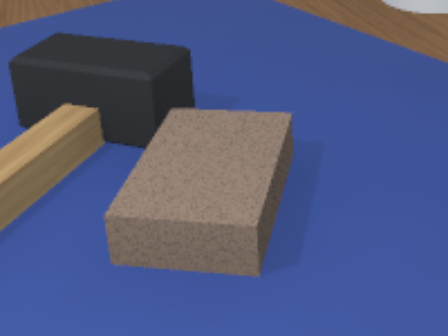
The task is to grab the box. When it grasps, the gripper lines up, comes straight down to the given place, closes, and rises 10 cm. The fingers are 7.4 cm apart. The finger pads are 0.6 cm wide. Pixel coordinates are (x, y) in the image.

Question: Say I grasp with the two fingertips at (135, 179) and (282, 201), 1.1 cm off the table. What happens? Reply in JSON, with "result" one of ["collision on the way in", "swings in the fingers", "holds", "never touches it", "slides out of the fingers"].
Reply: {"result": "holds"}
